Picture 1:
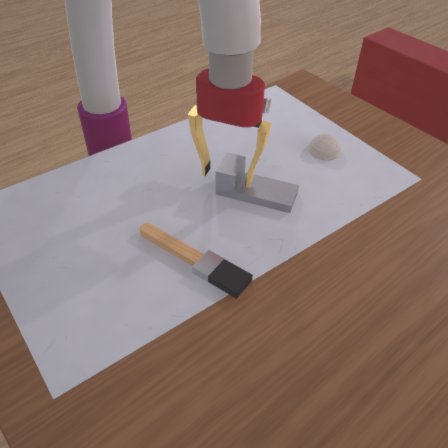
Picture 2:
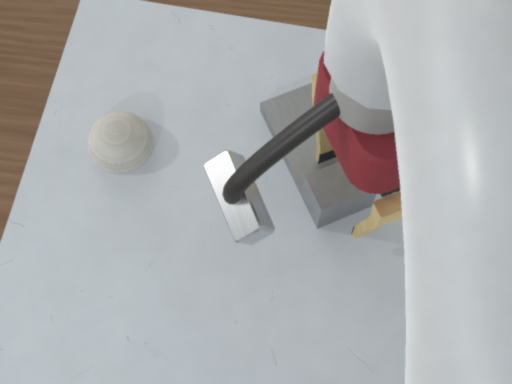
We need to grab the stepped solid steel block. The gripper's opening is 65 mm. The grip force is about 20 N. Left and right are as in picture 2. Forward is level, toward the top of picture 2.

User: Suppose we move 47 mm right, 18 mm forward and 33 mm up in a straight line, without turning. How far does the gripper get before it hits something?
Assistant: All the way
